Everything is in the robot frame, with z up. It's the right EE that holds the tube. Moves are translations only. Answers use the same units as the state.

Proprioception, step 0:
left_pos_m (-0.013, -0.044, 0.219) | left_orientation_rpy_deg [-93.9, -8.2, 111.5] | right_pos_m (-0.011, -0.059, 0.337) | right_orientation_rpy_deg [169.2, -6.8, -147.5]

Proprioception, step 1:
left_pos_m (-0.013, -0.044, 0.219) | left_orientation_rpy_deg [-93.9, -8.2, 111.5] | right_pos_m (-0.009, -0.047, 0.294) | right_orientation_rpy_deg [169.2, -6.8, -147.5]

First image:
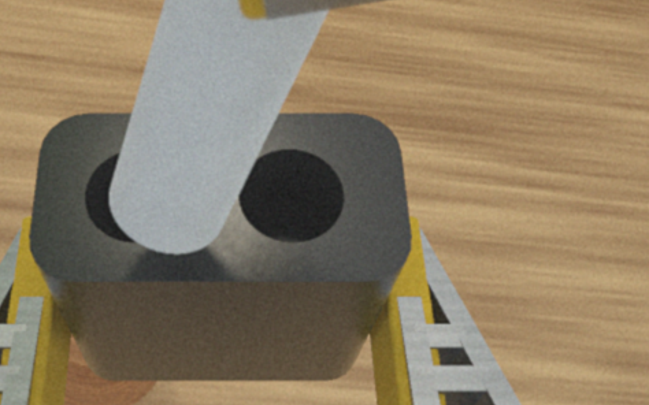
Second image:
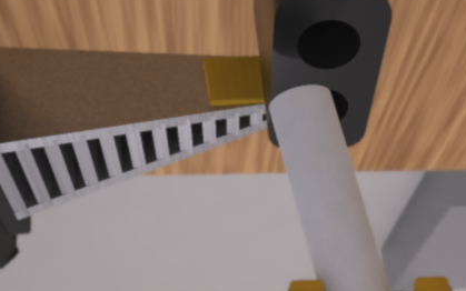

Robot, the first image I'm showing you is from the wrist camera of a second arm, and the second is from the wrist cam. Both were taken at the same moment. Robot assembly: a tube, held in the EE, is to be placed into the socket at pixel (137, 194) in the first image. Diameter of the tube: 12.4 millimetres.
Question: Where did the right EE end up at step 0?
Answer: (-0.011, -0.059, 0.337)
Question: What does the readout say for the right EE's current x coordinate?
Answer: -0.009 m
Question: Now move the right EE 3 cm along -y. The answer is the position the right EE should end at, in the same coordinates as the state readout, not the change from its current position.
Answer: (-0.009, -0.077, 0.294)
